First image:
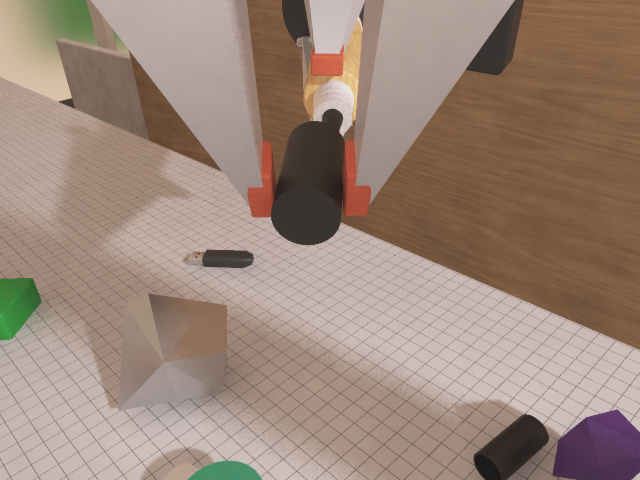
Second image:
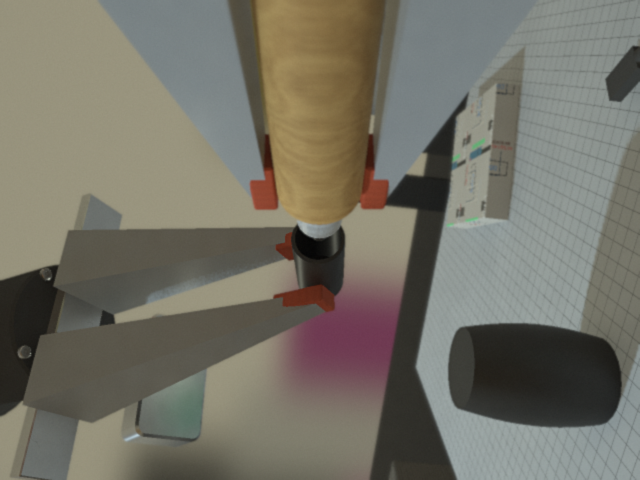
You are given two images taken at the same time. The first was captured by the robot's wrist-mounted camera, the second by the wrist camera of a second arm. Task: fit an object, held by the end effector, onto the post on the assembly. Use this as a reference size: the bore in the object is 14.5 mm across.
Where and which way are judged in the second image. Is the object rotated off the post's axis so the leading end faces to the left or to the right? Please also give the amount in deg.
Left, 1.1°
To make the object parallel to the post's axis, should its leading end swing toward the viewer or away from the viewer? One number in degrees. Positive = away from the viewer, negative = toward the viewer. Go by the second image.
1.0
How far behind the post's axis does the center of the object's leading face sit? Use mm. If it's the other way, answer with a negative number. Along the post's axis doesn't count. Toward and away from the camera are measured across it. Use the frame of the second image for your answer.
4.1
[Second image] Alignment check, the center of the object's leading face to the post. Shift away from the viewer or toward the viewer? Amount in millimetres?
Toward, 4.1 mm
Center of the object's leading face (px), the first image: [316, 147]
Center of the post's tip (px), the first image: [331, 132]
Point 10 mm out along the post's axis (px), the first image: [330, 148]
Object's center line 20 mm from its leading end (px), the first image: [310, 184]
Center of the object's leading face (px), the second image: [318, 238]
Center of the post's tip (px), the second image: [319, 234]
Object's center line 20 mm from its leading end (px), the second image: [319, 263]
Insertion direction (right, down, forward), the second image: [0.00, -0.44, -0.90]
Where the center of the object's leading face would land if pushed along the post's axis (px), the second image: [318, 222]
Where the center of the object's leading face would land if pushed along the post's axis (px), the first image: [318, 131]
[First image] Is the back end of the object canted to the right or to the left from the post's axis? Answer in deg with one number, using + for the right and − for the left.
-0.9
